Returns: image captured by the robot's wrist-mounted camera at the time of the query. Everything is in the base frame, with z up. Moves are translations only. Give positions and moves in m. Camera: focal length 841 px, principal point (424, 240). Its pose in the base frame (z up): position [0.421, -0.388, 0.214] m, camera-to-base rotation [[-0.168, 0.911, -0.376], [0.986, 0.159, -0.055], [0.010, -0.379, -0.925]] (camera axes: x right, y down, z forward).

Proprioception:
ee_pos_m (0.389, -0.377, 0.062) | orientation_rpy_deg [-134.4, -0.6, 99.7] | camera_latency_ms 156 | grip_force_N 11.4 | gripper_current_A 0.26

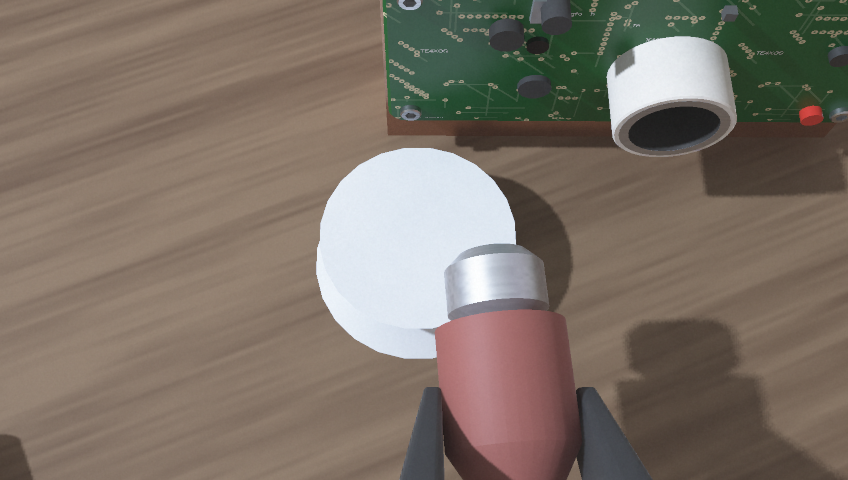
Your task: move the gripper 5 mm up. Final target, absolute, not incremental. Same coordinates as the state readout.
(0.389, -0.377, 0.067)
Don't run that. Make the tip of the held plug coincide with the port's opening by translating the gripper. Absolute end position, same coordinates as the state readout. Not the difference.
(0.348, -0.341, 0.049)
